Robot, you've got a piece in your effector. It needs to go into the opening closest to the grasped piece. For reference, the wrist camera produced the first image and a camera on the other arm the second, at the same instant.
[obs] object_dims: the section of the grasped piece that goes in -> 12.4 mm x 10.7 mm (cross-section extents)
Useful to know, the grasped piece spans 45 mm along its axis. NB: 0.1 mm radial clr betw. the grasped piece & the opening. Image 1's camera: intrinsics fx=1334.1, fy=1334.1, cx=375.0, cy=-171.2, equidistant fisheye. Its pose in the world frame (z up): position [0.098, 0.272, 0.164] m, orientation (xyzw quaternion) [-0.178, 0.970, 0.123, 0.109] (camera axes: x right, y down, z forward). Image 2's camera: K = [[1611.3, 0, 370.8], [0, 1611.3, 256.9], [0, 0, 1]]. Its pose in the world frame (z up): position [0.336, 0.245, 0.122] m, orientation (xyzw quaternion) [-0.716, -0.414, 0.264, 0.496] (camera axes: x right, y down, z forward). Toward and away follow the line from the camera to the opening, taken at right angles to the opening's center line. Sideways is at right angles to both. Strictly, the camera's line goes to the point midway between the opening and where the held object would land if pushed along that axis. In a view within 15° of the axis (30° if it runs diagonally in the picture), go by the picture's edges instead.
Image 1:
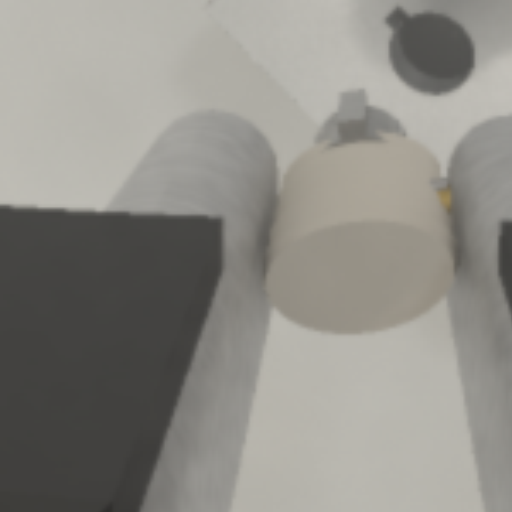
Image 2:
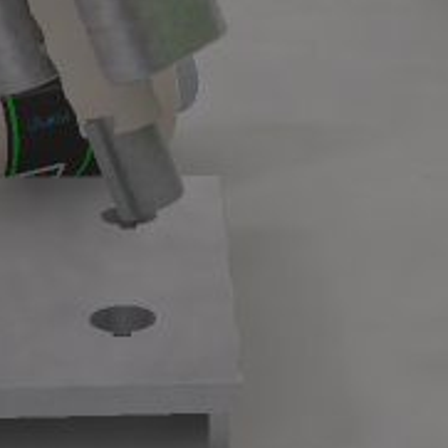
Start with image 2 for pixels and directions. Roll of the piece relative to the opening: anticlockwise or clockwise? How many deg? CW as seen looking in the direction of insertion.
clockwise, 37°

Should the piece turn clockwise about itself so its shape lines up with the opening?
no

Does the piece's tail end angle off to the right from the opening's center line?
no

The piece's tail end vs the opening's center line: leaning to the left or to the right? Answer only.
left

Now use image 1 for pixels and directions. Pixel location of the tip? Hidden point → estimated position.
[361, 151]

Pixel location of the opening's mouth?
[431, 54]

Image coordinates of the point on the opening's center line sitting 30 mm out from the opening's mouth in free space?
[368, 157]

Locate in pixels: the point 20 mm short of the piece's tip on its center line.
[361, 196]

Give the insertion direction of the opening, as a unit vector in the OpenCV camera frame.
[0.26, -0.20, 0.95]

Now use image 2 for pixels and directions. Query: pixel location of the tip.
[154, 202]

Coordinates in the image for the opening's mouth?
[122, 318]

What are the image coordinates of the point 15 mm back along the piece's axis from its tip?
[120, 116]

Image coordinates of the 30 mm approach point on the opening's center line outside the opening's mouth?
[118, 144]

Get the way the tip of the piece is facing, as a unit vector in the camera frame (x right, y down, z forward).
[0.31, 0.88, 0.36]

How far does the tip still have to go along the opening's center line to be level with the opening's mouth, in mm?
20.2 mm

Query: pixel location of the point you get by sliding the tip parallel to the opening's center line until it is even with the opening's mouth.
[155, 316]

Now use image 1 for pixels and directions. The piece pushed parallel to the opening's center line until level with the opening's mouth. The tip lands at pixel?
[404, 83]
